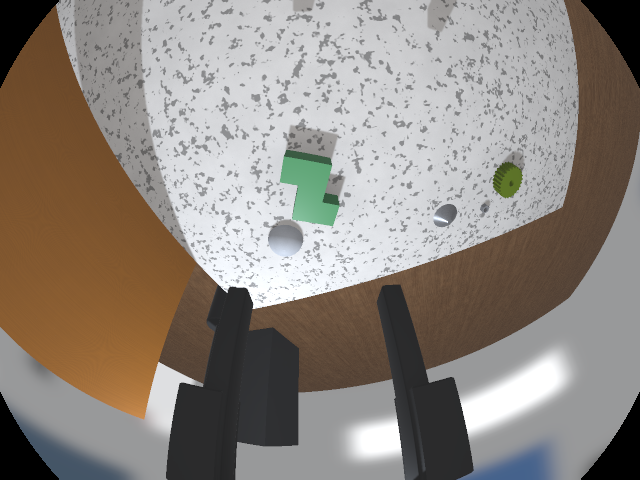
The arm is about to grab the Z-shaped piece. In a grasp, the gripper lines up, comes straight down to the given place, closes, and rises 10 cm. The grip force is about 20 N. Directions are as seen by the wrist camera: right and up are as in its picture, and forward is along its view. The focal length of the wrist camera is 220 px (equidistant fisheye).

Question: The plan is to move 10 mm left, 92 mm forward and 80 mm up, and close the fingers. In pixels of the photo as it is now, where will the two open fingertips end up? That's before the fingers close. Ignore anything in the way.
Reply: [268, 197] and [346, 195]

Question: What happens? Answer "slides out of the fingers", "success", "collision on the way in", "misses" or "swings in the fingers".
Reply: misses
